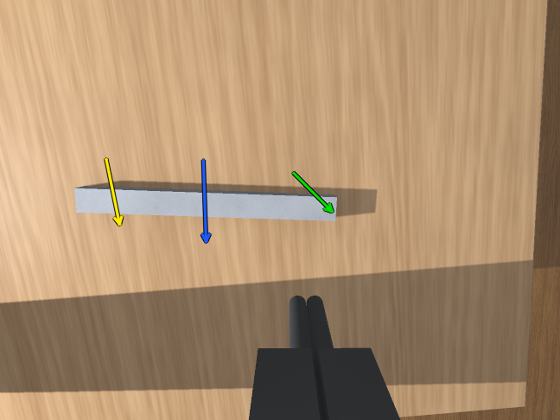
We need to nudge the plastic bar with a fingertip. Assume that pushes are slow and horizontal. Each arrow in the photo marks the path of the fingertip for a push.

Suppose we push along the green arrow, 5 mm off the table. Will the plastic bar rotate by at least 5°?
Yes.
